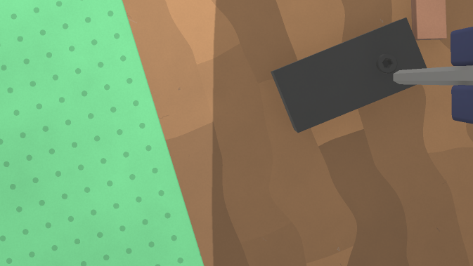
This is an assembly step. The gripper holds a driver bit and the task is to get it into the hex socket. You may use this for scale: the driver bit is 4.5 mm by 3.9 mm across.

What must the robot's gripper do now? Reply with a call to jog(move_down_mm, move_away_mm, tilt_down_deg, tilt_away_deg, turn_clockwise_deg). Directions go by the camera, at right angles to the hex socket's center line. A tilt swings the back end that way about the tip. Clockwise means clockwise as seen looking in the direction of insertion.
jog(-5.6, 24.2, 0, 1, -21)
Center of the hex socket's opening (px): [387, 63]
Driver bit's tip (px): [399, 77]
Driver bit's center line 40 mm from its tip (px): [457, 75]
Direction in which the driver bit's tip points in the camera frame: [0.01, 0.01, 1.00]
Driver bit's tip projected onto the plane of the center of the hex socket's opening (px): [340, 77]
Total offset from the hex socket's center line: 24.8 mm
